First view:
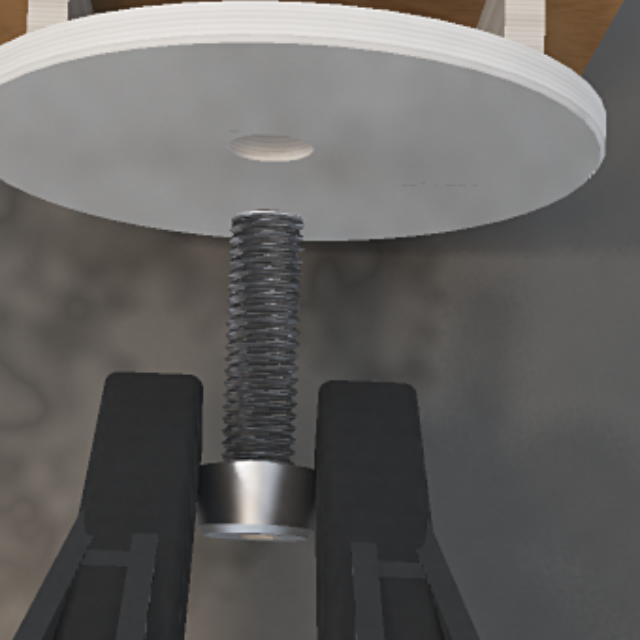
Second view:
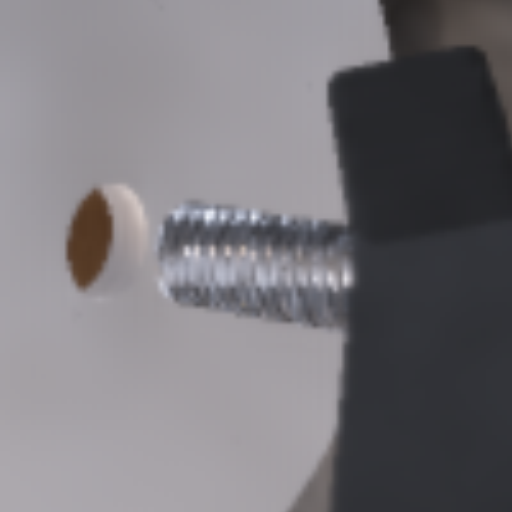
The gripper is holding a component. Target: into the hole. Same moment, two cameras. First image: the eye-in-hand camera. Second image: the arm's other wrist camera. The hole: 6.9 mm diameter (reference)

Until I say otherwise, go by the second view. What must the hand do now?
It's lined up and straight, so guide it straight in.
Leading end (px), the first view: (267, 218)
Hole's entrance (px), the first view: (270, 148)
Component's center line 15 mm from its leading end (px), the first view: (260, 404)
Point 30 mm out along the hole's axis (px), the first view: (255, 521)
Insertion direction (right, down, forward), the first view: [0.04, -0.99, 0.09]
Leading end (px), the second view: (185, 252)
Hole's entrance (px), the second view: (107, 242)
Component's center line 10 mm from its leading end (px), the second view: (327, 275)
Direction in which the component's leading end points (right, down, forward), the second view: [-0.66, -0.07, 0.75]
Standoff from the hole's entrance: 5.7 mm
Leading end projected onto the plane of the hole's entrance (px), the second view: (109, 240)
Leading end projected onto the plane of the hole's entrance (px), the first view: (270, 149)
